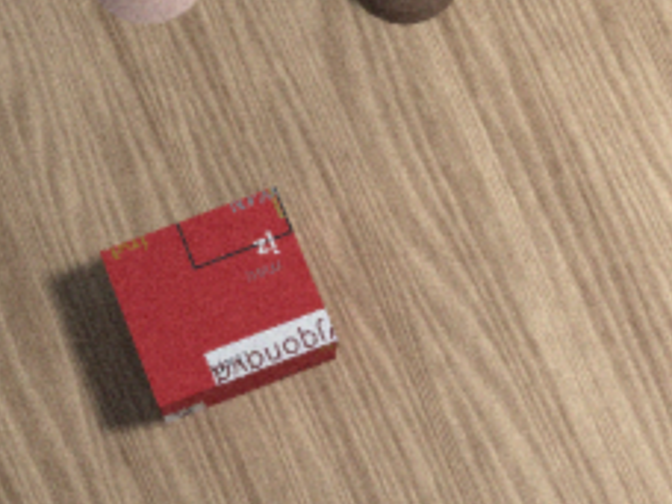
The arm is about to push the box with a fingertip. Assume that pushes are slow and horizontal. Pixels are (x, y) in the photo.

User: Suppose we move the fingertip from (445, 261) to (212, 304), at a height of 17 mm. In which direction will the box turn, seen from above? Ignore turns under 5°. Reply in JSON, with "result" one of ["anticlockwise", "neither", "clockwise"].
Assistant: {"result": "neither"}
